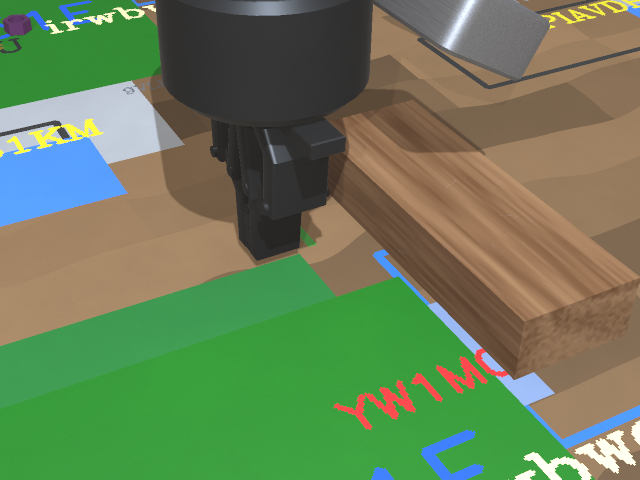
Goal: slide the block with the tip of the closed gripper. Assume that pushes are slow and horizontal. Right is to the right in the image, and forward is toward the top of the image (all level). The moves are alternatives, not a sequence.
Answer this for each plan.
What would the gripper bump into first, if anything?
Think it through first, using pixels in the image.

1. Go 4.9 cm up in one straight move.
Path of the gripper's tip: (269, 243) to (267, 133)
Height above the table: 0.5 cm to 5.4 cm
Nothing is in the way.
Answer: Nothing

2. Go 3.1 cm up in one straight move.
Path of the gripper's tip: (269, 243) to (267, 175)
Height above the table: 0.5 cm to 3.6 cm
Nothing is in the way.
Answer: Nothing

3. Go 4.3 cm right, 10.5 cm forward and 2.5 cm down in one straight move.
Path of the gripper's tip: (269, 243) to (366, 157)
Height above the table: 0.5 cm to -1.9 cm
After 2.5 cm, a finger hits the table at (313, 215).
Answer: The table

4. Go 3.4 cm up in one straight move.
Path of the gripper's tip: (269, 243) to (267, 168)
Height above the table: 0.5 cm to 3.9 cm
Nothing is in the way.
Answer: Nothing
